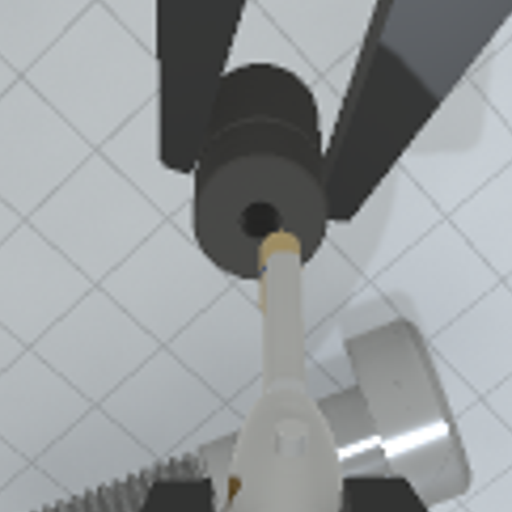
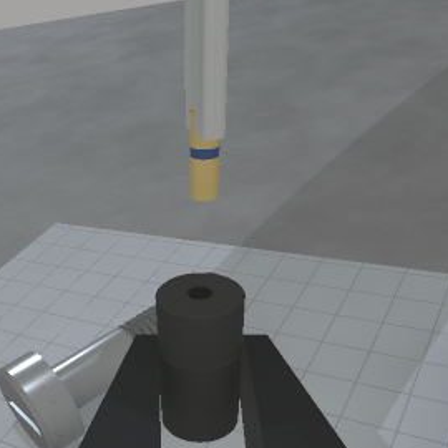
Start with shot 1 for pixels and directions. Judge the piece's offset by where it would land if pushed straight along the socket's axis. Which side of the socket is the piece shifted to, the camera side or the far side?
The camera side, 6.7 mm.
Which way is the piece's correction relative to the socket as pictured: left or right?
Left
